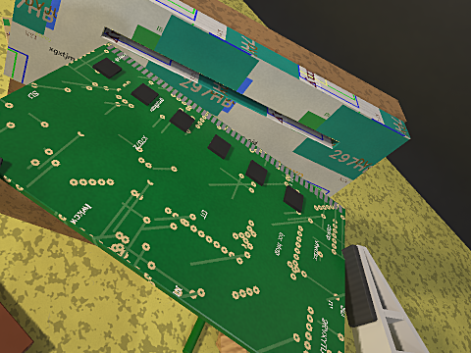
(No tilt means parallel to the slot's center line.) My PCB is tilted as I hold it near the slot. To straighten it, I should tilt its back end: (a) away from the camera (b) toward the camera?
a
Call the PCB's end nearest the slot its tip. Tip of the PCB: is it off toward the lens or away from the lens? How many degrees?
Away from the lens, 13°
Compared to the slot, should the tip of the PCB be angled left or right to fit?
Left.
